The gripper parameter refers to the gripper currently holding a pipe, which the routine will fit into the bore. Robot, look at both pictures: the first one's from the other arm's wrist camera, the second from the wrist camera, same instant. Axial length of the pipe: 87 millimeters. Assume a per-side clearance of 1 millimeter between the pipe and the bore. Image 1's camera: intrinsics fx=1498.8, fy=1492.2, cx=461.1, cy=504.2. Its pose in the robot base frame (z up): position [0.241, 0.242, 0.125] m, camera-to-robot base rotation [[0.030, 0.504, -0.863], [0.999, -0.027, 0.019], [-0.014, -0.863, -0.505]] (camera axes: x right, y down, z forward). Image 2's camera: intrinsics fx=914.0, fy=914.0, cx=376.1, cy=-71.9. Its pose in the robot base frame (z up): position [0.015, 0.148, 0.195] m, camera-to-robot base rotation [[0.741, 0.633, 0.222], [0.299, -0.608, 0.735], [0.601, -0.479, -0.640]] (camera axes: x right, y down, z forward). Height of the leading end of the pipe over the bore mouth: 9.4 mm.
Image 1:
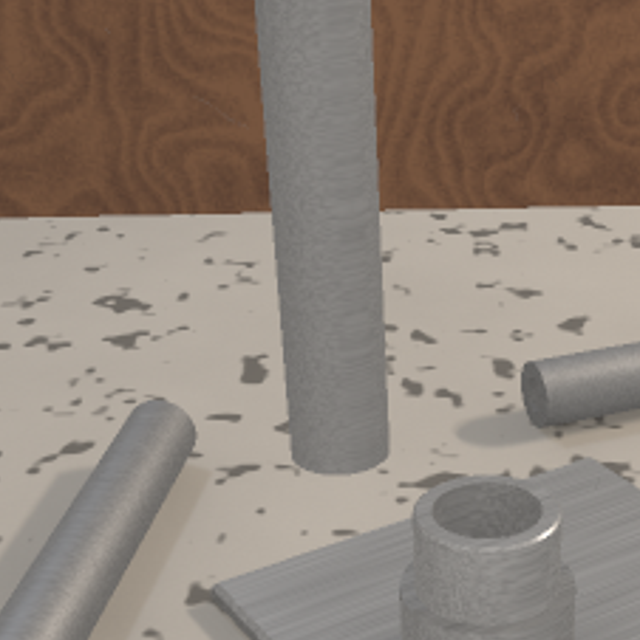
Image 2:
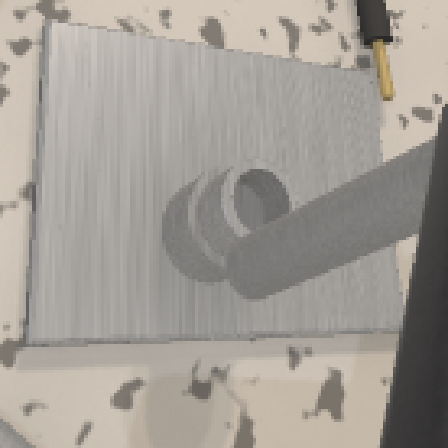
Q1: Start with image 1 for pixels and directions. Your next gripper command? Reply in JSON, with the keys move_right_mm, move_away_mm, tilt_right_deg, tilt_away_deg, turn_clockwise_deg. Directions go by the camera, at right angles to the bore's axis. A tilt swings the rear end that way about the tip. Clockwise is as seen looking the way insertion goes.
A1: {"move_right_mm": 18.1, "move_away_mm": 0.5, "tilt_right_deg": 0, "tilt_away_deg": 0, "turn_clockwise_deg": 0}
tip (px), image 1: (340, 451)
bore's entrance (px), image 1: (487, 509)
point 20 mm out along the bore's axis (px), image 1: (486, 367)
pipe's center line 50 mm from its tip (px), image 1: (314, 39)
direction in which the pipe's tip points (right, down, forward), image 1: [0.01, 0.86, 0.50]
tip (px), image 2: (253, 267)
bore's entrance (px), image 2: (261, 201)
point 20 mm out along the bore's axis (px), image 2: (314, 172)
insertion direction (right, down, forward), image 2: [-0.60, 0.48, 0.64]
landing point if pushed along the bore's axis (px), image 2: (229, 278)
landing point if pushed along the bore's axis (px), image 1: (344, 516)
